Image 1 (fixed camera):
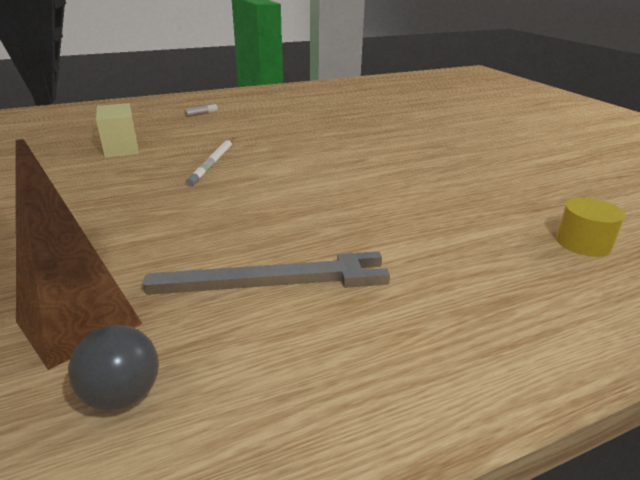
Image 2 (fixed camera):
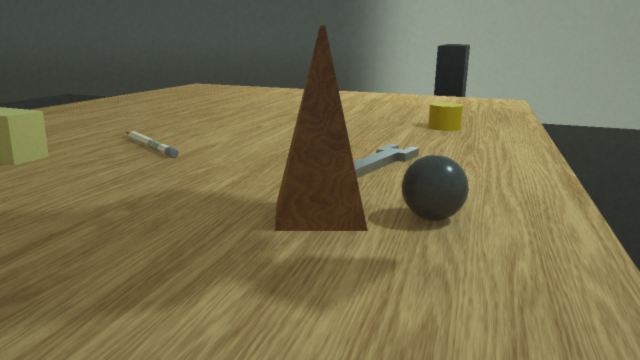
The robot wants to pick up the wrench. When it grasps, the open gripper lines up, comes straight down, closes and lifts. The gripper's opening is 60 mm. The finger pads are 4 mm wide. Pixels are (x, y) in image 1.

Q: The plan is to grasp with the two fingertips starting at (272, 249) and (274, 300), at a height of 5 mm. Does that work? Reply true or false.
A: true
